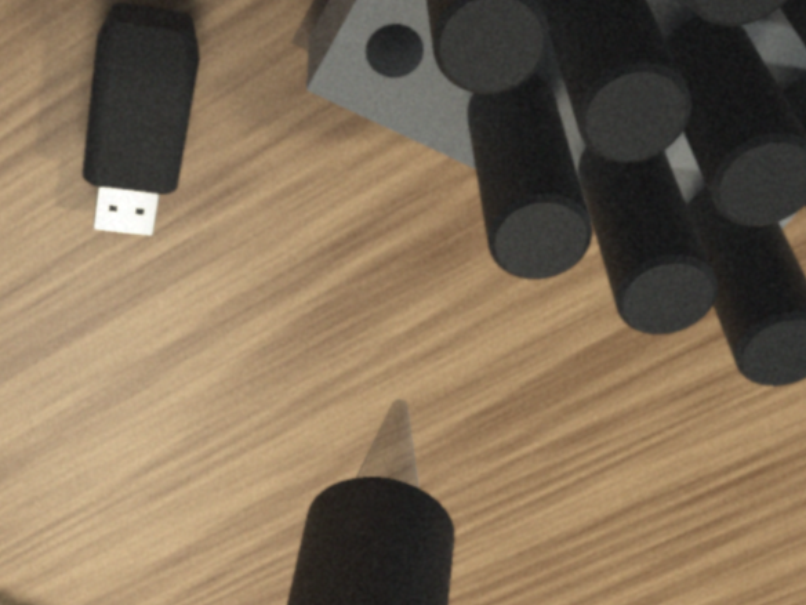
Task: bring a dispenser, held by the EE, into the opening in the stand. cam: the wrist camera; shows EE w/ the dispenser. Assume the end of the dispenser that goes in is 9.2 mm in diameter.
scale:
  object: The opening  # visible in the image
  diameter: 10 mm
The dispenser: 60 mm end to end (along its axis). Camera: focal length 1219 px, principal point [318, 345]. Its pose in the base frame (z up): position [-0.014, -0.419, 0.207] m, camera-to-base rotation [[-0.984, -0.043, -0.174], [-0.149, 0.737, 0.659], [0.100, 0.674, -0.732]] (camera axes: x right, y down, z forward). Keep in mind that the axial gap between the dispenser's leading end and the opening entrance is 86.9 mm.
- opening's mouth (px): [394, 51]
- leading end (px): [399, 405]
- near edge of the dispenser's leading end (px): [399, 399]
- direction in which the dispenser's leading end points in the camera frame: [0.16, -0.63, 0.76]
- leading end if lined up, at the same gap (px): [420, 387]
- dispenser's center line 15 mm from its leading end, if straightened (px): [405, 499]
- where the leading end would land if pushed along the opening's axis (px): [381, 66]
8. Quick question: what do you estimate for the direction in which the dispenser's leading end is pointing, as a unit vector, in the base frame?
[-0.26, 0.01, -0.97]
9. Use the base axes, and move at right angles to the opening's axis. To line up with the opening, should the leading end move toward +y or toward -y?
-y
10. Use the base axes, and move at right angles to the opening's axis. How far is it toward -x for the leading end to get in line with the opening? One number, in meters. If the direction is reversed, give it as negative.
0.0018
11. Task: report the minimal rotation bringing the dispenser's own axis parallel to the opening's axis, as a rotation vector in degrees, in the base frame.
[2, -8, -1]
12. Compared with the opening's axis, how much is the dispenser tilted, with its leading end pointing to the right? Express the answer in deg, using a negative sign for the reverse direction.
8
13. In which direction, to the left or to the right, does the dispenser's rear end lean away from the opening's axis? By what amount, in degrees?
8 degrees left
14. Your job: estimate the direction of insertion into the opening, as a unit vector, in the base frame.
[-0.12, 0.04, -0.99]
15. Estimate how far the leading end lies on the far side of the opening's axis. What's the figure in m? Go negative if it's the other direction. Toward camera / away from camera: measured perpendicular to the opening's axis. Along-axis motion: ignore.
0.0026
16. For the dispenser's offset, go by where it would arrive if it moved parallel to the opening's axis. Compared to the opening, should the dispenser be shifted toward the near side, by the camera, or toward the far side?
Toward the near side, 2.6 mm.
